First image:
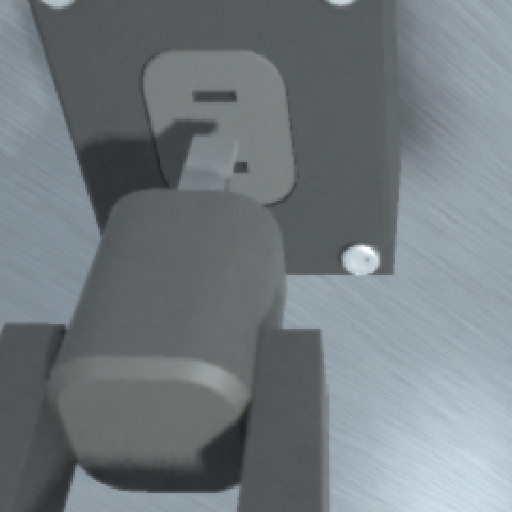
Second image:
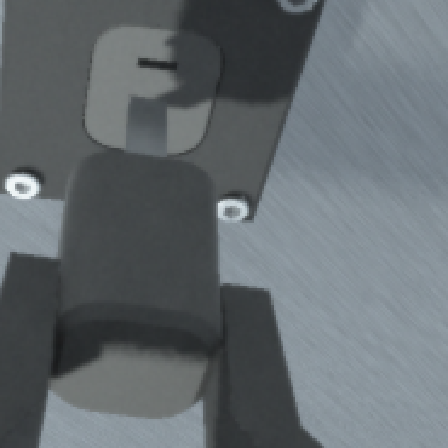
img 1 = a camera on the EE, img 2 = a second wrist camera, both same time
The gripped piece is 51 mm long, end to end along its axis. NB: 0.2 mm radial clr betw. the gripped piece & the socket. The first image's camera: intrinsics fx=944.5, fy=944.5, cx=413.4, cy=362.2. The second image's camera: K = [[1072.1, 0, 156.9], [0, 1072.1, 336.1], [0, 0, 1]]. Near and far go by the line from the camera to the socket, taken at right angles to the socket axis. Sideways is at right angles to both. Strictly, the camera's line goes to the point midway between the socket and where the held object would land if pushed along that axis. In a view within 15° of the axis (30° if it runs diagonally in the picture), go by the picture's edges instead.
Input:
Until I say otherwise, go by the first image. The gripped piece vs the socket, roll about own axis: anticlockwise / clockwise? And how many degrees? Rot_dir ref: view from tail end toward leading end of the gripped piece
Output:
Clockwise, 2°
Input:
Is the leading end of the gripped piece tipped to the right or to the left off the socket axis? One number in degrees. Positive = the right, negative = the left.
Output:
-2
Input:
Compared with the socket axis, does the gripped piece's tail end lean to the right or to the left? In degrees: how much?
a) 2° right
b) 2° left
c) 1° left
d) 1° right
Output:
a
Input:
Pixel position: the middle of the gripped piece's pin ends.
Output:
[222, 174]
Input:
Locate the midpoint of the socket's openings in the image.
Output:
[221, 133]
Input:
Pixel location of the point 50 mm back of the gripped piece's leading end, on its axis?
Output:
[157, 432]
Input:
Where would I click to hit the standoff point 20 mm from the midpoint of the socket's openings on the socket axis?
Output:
[197, 206]
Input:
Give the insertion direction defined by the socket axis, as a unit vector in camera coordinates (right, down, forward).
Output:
[0.03, -0.70, 0.71]
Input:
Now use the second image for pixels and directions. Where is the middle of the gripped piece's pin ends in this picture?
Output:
[140, 130]
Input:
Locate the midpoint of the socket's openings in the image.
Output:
[151, 93]
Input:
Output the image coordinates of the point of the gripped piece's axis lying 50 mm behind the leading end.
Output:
[131, 365]
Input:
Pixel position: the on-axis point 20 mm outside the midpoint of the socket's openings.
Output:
[150, 174]
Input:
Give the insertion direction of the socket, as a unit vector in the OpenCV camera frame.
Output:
[0.00, -0.79, 0.61]
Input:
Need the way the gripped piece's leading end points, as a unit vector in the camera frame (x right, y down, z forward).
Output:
[0.02, -0.77, 0.64]
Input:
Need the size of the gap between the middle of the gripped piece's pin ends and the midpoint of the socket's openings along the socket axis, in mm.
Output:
10.6 mm
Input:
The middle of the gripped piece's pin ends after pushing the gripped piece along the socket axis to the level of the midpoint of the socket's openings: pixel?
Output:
[141, 89]
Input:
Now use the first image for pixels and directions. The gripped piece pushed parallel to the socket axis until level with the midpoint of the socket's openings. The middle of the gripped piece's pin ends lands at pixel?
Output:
[233, 137]
